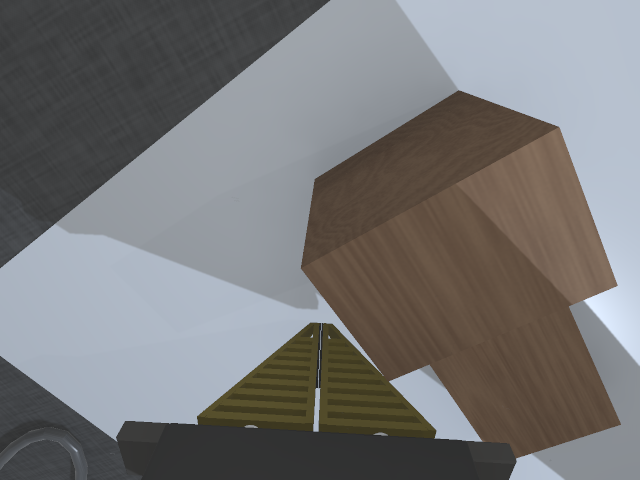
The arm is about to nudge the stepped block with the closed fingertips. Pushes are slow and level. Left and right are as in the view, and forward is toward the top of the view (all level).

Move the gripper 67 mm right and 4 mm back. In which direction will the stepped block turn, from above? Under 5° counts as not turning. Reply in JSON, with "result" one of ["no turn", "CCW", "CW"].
{"result": "CCW"}

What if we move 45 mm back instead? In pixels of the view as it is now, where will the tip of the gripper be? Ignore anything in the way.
(321, 402)

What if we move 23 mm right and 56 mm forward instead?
(386, 201)
